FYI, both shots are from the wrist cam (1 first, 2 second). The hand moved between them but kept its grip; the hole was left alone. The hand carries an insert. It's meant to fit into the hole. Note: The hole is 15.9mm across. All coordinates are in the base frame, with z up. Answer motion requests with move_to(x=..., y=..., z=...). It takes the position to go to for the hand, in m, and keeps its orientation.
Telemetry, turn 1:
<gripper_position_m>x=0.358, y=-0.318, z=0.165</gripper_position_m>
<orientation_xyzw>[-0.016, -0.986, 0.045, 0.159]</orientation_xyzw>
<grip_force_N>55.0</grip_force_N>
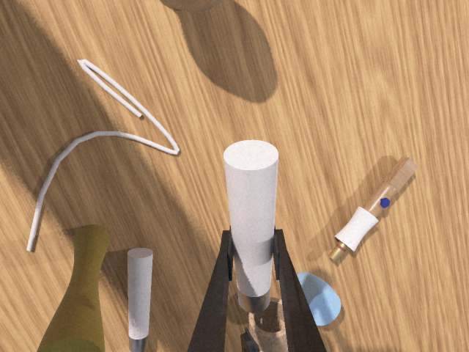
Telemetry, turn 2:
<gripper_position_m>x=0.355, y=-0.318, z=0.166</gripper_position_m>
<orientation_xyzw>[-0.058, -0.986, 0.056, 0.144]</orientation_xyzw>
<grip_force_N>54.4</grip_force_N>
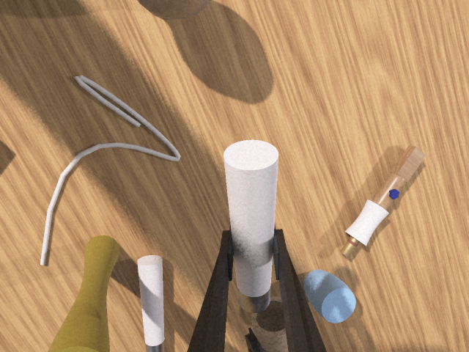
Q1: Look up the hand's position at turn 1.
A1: x=0.358, y=-0.318, z=0.165
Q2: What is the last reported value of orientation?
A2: [-0.058, -0.986, 0.056, 0.144]
